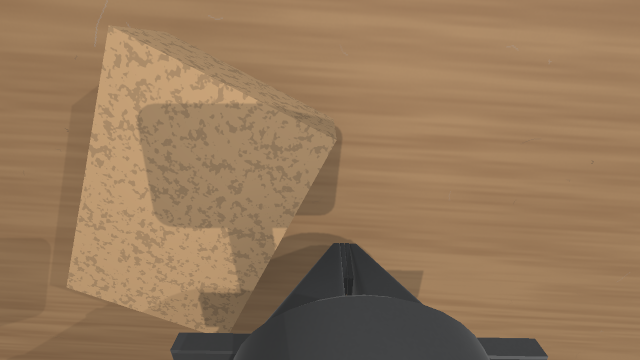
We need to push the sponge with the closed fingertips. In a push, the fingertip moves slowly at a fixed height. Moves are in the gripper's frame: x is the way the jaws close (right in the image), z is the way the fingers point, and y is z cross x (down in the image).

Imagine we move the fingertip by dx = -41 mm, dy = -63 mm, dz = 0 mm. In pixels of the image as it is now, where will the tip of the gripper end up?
[235, 104]

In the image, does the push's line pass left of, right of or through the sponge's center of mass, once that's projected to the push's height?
Right of it

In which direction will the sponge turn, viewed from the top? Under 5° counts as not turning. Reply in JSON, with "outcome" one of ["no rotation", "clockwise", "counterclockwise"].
{"outcome": "counterclockwise"}

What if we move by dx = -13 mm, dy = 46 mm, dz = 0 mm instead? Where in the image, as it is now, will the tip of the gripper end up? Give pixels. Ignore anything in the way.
[314, 322]
